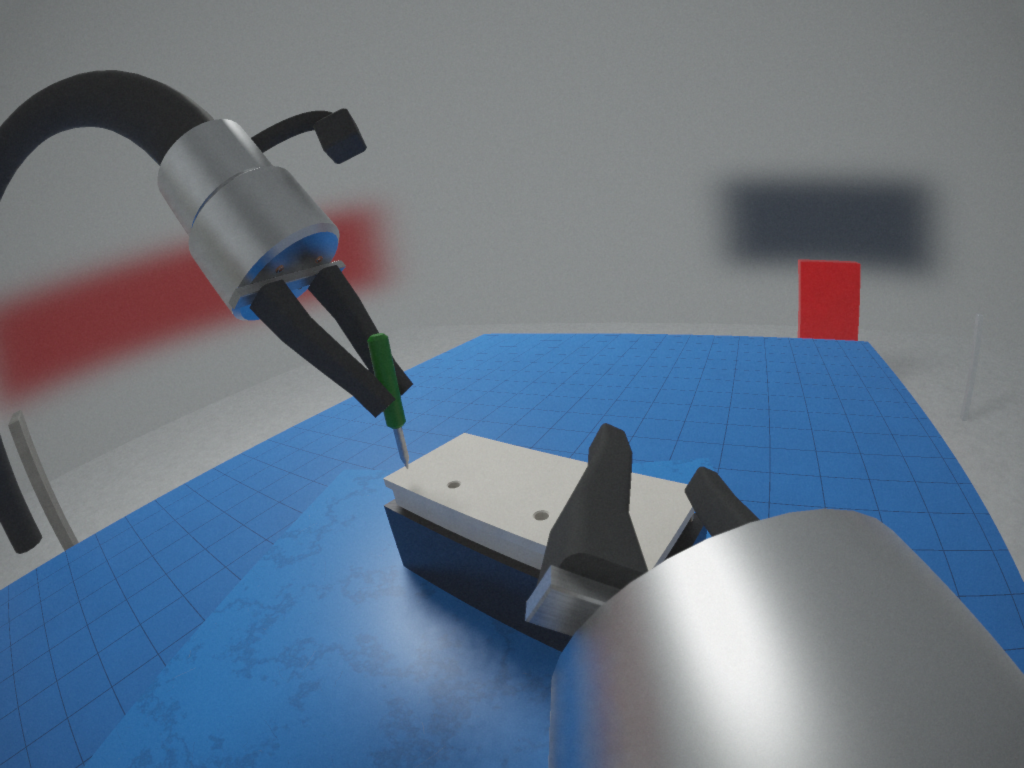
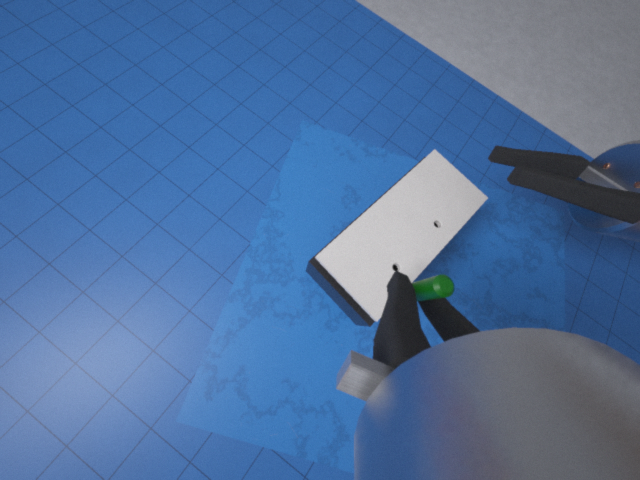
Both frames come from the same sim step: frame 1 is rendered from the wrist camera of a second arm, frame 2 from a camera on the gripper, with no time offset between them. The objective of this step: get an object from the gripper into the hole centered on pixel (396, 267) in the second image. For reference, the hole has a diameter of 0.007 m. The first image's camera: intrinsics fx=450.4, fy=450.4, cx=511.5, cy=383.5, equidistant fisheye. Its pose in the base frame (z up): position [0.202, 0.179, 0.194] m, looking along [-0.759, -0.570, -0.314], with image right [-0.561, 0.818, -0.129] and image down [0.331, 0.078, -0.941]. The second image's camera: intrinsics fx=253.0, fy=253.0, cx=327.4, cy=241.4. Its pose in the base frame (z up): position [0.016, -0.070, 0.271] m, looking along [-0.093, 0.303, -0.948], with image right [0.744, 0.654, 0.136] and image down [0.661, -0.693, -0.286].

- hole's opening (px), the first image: (454, 484)
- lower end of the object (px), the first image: (407, 468)
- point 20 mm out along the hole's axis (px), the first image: (447, 452)
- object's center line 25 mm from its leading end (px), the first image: (397, 429)
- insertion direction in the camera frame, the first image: [0.13, 0.94, 0.31]
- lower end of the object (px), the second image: (387, 297)
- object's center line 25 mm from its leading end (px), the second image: (400, 295)
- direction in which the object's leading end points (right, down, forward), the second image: [-0.14, 0.29, 0.95]
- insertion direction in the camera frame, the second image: [-0.14, 0.29, 0.95]
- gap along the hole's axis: 7.5 mm
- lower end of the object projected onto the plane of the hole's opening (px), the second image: (384, 298)
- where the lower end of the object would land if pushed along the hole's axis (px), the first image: (410, 480)
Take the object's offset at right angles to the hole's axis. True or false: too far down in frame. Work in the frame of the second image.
True
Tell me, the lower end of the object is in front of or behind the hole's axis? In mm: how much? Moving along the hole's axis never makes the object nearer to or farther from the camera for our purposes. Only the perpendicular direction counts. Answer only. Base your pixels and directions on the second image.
20.7 mm in front
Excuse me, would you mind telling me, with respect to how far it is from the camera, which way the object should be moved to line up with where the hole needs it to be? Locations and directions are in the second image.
Farther from the camera
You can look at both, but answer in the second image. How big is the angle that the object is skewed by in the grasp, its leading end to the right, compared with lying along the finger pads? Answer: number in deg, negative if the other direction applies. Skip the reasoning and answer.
2
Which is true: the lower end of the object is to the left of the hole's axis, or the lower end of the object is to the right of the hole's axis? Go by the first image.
left
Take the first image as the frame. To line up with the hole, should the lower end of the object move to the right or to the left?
right
